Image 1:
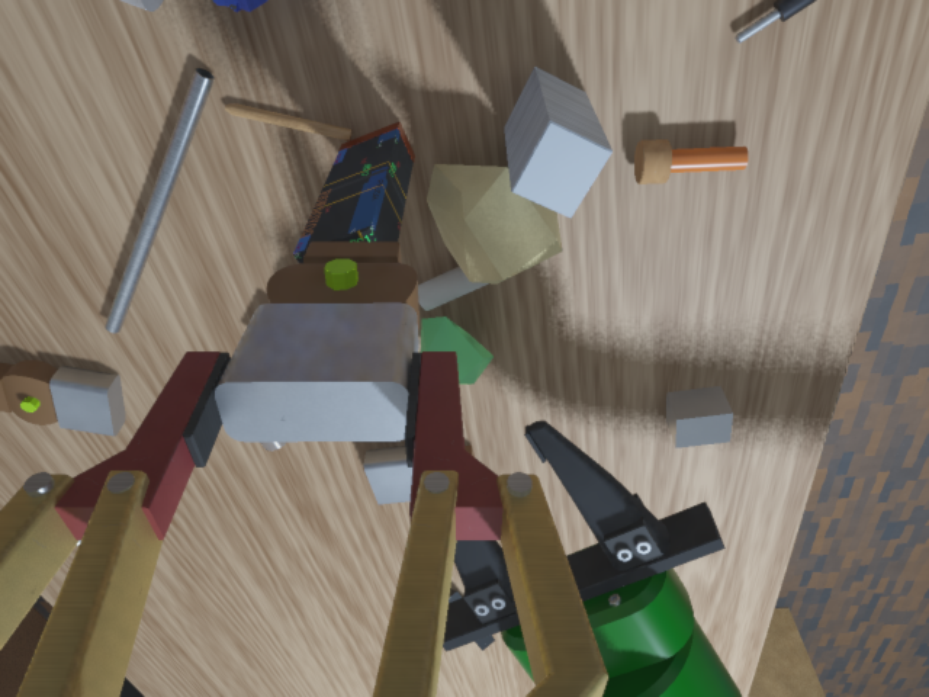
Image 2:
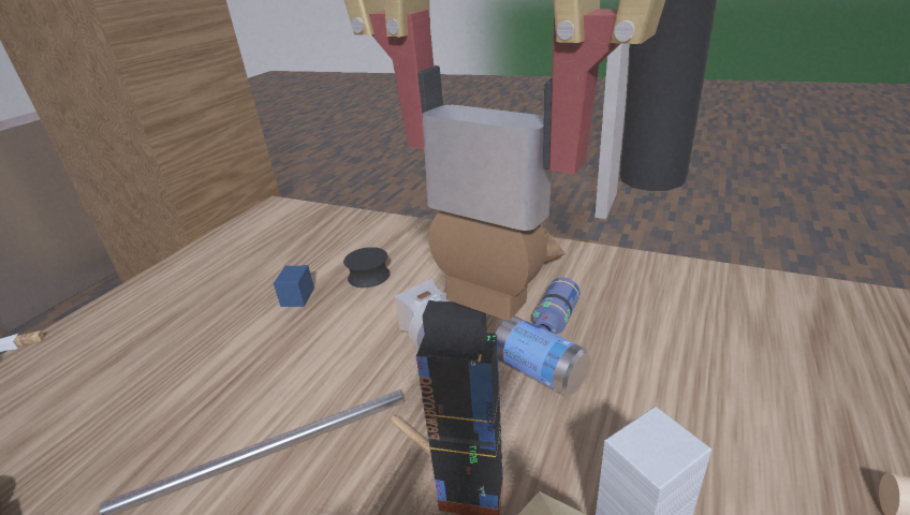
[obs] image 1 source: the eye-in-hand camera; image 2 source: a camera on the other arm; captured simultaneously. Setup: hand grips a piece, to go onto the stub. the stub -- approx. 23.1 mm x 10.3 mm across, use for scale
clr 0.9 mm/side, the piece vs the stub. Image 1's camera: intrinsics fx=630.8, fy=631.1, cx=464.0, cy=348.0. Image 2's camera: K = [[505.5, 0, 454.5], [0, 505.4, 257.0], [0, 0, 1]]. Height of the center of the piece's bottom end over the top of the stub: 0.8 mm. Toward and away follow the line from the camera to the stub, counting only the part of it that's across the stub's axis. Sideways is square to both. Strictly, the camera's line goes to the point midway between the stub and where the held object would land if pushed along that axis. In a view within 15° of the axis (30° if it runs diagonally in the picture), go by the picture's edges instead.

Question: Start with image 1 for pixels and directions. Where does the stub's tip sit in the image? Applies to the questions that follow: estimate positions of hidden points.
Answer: (334, 288)
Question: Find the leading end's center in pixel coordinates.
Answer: (357, 263)
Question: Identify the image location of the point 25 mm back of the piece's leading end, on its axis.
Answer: (345, 304)
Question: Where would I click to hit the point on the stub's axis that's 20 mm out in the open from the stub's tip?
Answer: (323, 324)
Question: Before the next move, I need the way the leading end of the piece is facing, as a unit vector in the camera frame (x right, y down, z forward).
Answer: [-0.01, -0.58, 0.82]
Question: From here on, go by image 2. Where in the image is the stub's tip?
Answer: (454, 310)
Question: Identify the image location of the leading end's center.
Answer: (486, 300)
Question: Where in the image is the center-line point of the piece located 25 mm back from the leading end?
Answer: (486, 244)
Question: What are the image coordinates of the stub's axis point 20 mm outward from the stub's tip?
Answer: (450, 266)
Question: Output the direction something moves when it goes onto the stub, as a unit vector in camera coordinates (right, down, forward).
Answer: [0.07, 0.85, 0.52]
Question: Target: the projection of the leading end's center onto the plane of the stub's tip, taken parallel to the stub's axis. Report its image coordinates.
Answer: (486, 302)
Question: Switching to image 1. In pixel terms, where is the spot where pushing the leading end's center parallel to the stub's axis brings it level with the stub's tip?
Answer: (357, 262)
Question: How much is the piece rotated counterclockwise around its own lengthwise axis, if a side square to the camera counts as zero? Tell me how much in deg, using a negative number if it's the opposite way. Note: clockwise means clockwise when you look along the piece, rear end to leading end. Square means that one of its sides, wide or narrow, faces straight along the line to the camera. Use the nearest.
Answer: 19
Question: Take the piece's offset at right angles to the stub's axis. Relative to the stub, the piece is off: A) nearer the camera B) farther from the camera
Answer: A
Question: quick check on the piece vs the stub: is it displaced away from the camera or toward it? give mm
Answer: toward the camera, 12 mm
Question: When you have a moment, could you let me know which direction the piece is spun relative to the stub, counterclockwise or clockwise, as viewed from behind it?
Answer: Clockwise
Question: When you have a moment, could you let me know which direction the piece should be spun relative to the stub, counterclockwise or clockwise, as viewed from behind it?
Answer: Counterclockwise
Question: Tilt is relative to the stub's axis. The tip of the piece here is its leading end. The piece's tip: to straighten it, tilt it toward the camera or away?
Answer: Toward, by 3°.
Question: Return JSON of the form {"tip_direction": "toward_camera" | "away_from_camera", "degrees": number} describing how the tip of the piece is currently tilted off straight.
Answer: {"tip_direction": "away_from_camera", "degrees": 3}
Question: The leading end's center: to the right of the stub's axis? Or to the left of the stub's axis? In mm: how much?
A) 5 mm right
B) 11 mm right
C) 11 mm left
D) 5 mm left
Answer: A
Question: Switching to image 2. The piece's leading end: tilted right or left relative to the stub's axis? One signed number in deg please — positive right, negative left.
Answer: -3
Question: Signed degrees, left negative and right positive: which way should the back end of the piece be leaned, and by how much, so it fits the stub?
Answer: -3°
